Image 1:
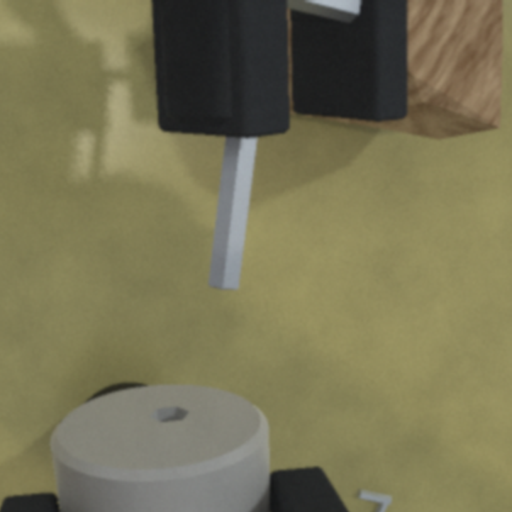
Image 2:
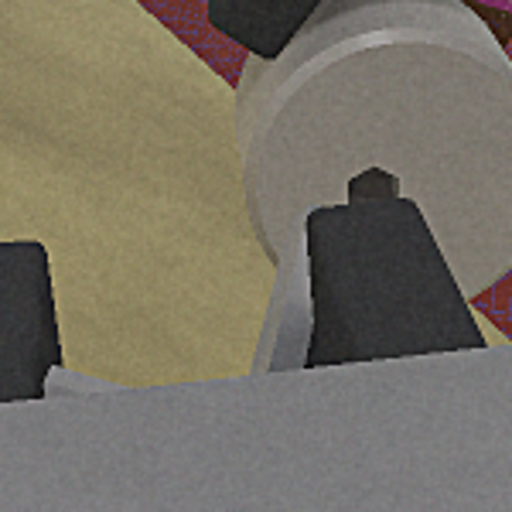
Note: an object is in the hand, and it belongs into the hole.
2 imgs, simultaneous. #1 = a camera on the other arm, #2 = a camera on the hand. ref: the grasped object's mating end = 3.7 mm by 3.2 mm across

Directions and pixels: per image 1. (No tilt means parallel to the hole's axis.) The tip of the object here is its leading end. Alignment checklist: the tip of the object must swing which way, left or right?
right
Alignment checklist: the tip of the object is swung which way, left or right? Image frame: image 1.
left
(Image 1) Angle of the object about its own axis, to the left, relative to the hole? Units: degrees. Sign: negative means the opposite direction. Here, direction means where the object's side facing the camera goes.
-15
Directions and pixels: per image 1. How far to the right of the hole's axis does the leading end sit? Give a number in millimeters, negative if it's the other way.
6.6
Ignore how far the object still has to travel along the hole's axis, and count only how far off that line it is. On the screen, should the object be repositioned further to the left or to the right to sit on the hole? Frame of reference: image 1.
It should be repositioned further to the left.
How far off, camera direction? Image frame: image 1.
0.8 mm too far from the camera.
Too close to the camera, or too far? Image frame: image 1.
Too far.
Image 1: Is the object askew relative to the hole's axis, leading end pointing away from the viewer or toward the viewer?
Toward
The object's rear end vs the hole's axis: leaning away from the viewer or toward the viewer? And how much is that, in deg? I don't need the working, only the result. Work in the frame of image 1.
5° away
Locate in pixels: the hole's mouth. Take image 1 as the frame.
(169, 414)
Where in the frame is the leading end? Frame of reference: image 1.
(223, 287)
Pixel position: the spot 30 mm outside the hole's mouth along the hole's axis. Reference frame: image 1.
(150, 141)
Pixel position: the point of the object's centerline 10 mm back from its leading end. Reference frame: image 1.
(234, 194)
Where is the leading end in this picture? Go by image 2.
(317, 226)
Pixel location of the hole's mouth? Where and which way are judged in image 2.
(373, 193)
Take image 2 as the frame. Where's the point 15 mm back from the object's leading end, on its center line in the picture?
(296, 318)
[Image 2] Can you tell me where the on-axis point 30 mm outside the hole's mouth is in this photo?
(437, 383)
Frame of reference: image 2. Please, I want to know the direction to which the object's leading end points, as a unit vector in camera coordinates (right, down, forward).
[0.10, -0.38, 0.92]
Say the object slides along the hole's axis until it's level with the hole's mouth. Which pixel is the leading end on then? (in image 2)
(299, 152)
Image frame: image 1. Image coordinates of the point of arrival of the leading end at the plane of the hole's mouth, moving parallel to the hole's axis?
(228, 408)
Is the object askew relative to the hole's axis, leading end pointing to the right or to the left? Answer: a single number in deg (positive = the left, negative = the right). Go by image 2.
-9
